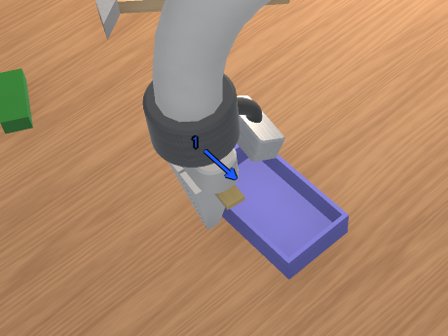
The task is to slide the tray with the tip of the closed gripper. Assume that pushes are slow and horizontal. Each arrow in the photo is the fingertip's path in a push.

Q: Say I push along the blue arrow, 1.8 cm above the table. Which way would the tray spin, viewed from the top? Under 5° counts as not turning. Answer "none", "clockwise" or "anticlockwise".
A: none
